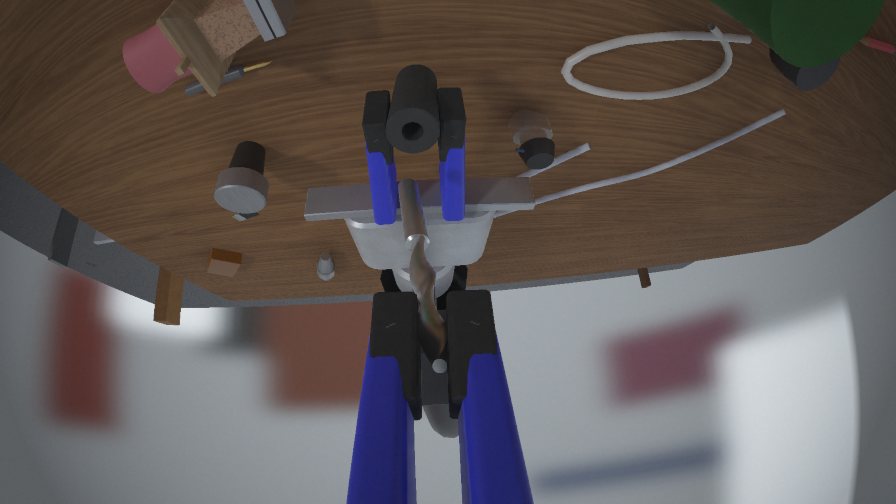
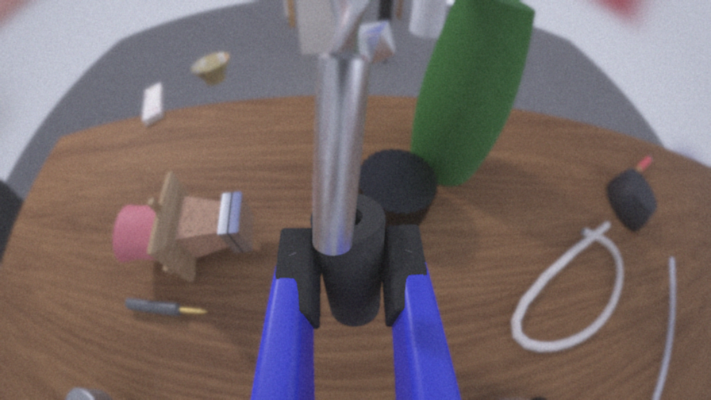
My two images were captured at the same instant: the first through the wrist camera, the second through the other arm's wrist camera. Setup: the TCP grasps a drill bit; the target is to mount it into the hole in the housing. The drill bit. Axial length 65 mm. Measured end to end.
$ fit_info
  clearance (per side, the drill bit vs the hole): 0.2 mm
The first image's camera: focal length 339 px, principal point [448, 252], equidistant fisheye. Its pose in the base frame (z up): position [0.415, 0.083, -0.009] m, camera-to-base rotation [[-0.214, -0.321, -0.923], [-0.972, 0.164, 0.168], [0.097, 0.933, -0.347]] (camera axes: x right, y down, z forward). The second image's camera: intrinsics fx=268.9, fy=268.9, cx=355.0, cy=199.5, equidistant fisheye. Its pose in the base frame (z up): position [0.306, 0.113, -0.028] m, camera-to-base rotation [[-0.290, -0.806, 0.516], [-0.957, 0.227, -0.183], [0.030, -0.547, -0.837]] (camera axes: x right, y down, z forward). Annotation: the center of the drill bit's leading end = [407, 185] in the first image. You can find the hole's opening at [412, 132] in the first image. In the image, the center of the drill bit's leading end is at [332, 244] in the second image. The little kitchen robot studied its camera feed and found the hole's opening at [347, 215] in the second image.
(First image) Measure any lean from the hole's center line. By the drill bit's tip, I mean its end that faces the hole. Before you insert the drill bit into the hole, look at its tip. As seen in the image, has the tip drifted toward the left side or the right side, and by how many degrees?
The left side, 7 degrees
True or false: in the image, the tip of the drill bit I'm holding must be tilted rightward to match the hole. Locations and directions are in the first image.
True
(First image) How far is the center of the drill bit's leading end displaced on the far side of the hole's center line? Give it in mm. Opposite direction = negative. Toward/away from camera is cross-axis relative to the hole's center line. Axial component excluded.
16.1
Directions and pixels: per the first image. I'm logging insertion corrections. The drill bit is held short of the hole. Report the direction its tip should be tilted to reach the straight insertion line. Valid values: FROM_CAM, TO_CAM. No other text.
TO_CAM
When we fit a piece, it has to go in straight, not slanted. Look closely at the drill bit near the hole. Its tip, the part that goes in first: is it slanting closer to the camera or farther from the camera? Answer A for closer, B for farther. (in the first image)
B
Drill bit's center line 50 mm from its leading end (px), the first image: [428, 307]
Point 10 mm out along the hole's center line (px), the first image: [411, 149]
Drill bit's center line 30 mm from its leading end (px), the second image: [345, 47]
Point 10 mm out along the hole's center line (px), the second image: [344, 178]
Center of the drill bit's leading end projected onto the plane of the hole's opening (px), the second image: [336, 272]
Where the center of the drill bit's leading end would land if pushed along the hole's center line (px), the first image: [408, 171]
